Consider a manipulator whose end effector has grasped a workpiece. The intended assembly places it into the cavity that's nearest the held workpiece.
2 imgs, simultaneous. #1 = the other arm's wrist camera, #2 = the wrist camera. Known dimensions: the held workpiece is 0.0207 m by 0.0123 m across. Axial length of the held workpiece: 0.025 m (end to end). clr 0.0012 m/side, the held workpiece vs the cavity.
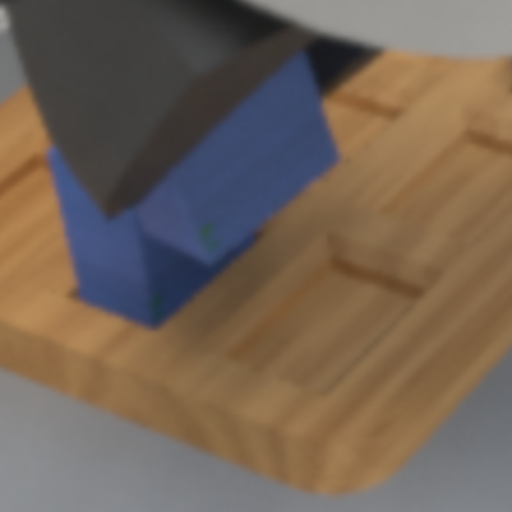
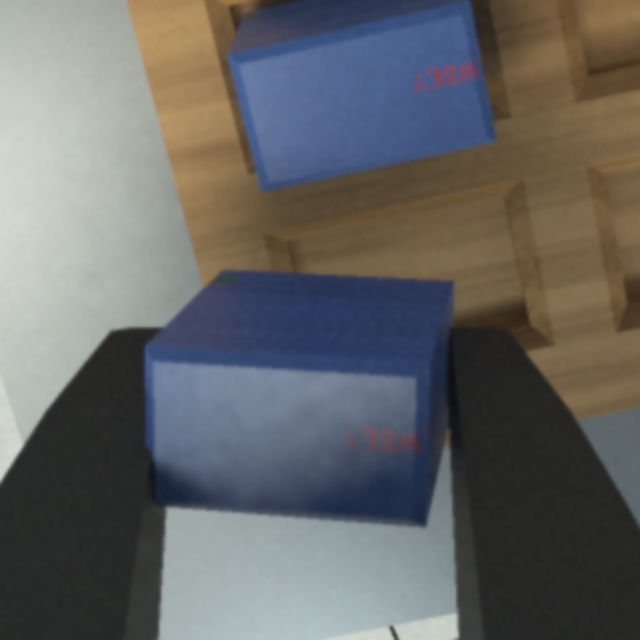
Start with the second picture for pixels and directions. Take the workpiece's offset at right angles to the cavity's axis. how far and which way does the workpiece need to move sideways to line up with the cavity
7.4 mm right
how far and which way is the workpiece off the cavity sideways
7.4 mm left
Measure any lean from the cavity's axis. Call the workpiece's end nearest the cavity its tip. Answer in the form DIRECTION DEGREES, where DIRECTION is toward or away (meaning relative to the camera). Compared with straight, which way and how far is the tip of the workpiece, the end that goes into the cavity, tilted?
away 7
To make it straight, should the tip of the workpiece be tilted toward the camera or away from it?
The tip should be tilted 7° toward the camera.
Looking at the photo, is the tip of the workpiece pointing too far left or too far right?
It's pointing too far right.
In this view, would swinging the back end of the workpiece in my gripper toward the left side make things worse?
Yes
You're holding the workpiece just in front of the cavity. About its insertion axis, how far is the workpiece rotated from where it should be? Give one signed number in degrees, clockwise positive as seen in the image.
+13°
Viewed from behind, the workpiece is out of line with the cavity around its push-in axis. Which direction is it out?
Clockwise
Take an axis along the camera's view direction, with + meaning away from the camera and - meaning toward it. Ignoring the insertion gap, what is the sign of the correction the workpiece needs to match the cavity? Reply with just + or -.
+
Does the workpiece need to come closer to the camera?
No.
